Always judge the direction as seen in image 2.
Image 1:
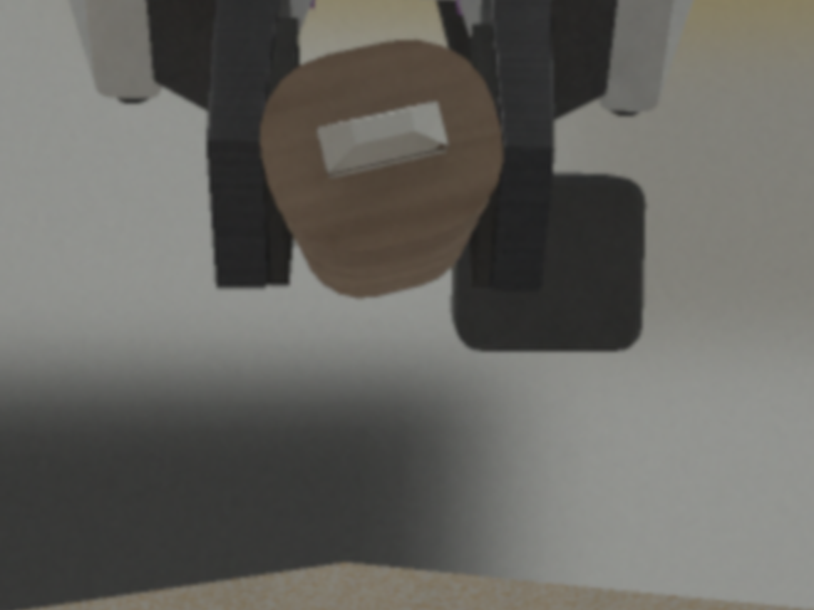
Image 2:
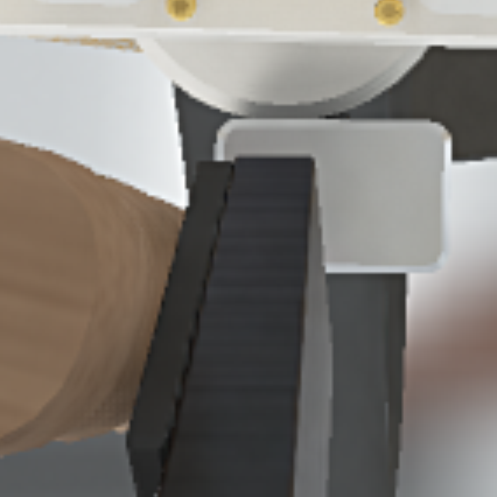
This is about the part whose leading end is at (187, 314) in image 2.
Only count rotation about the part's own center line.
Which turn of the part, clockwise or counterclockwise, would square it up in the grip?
Counterclockwise
